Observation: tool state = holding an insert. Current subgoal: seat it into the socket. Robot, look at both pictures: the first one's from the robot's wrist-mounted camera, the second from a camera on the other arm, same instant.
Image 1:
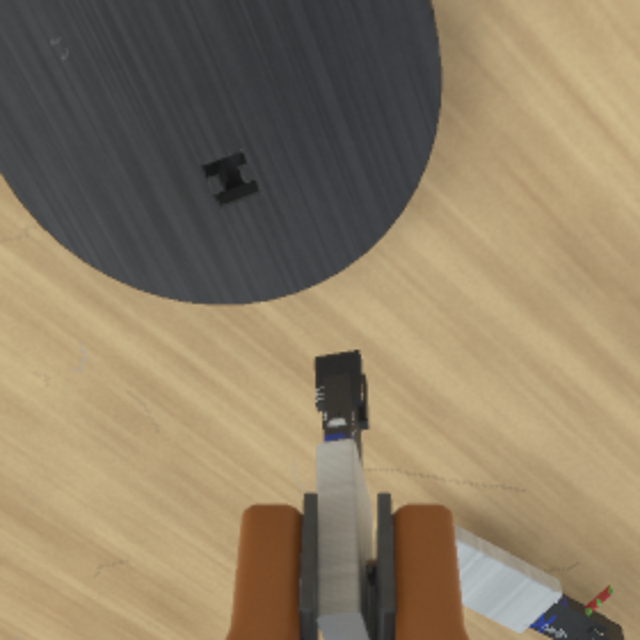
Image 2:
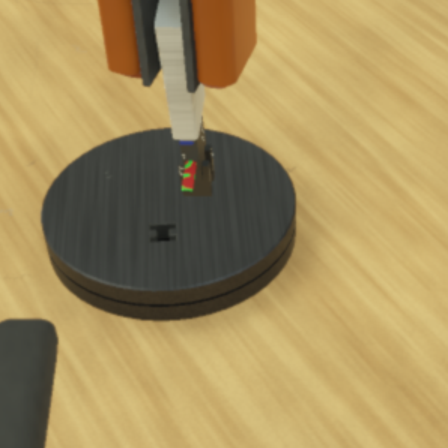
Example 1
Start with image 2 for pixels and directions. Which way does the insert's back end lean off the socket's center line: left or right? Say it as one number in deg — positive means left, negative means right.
+2
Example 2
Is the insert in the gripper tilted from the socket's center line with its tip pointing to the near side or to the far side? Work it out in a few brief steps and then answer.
If it were straight, the insert would be seen about 52° from end-on
It's seen about 43° from end-on
Its back end leans 52 - 43 = 9° to the near side, so its tip points to the far side
=> Far side
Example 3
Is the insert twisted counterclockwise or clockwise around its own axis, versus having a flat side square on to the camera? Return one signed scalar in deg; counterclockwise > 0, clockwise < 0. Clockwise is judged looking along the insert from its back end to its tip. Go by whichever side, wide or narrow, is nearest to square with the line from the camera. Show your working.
Across its tip, its midline runs from (185, 185) to (213, 186)
Square to the camera, that would run from (185, 187) to (213, 184)
So it's rolled about 12° clockwise
=> -12
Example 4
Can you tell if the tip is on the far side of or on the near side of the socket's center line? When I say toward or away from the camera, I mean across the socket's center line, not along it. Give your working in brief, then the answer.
Image 2: tip at (199, 185), socket at (162, 232)
Image 1: tip at (341, 369), socket at (231, 179)
Let g be the gap along the axis, d the offset away from image 2's camera, and s the offset to the right in image 2
s ≈ 8.3 mm
In image 2 it looks 7.8 mm out along the axis: 0.76 g + 0.65 d - 0.02 s = 7.8
In image 1 it looks 18.6 mm out along the axis: 0.42 g - 0.74 d - 0.53 s = 18.6
Solving: g = 25.0 mm, d = -16.9 mm
=> Near side
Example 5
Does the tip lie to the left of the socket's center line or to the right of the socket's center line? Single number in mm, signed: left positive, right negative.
-8.3
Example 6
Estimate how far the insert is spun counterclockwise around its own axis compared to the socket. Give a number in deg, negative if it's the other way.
-10
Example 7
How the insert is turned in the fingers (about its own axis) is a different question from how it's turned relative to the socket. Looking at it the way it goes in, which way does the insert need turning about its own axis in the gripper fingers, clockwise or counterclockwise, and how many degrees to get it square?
11° clockwise
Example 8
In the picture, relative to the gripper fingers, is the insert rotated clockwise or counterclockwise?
It's rotated counterclockwise.
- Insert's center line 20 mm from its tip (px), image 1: (344, 492)
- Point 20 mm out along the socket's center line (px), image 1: (218, 254)
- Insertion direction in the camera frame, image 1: [0.00, -0.69, 0.72]
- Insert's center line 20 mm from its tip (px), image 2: (187, 105)
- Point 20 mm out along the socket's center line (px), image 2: (153, 157)
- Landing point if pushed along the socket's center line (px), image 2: (207, 281)
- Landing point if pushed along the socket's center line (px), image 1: (342, 268)
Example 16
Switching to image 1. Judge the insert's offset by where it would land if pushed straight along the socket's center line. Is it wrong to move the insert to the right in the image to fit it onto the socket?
Yes
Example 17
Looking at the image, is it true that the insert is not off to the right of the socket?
No
